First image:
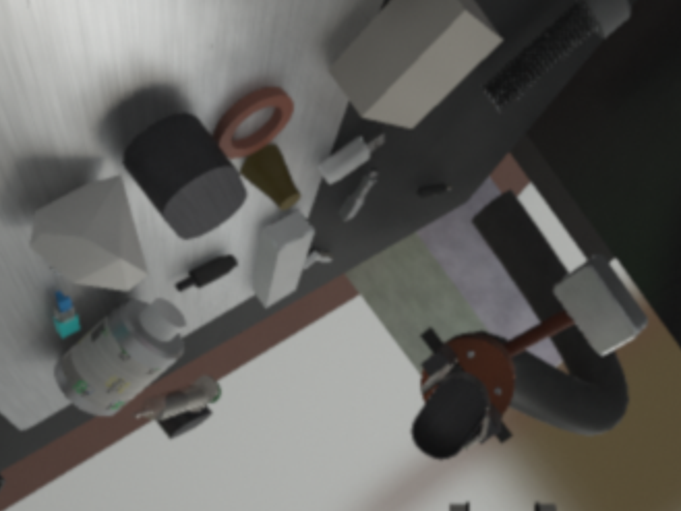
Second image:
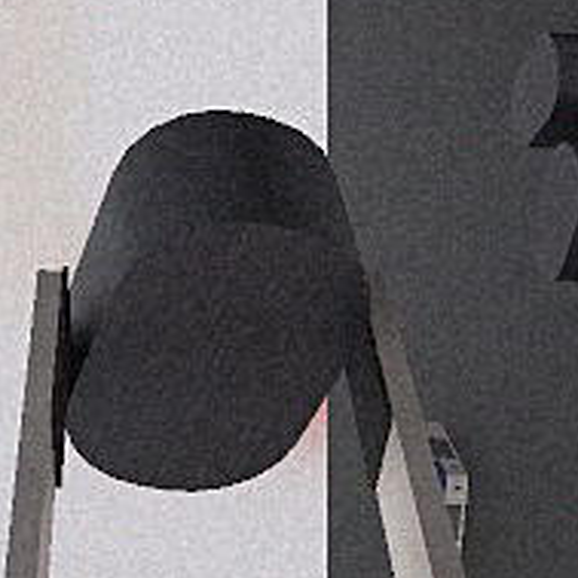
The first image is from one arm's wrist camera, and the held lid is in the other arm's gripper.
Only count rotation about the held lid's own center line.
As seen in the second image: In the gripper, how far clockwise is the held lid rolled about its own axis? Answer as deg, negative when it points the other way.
+17
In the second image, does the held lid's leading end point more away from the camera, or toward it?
Away
